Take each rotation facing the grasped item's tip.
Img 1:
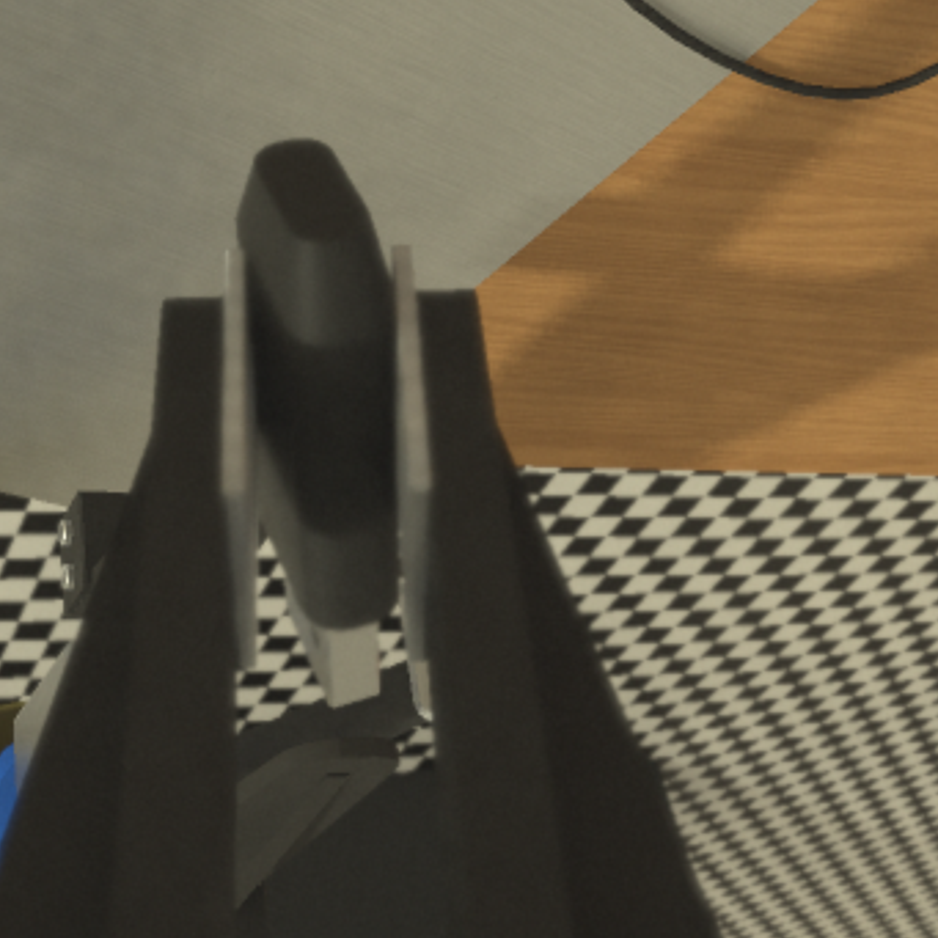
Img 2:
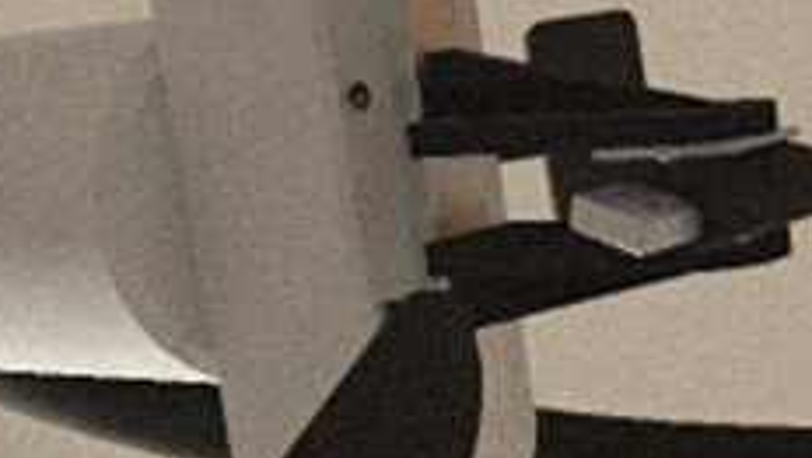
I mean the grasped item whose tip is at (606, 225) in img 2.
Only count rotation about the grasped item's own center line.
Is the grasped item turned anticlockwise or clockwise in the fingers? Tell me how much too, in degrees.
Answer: 18 degrees clockwise
